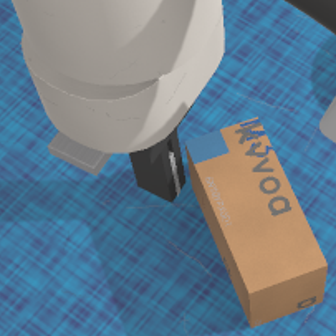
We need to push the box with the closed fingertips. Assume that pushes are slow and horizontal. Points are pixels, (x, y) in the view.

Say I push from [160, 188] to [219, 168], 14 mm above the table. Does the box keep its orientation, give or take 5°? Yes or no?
No
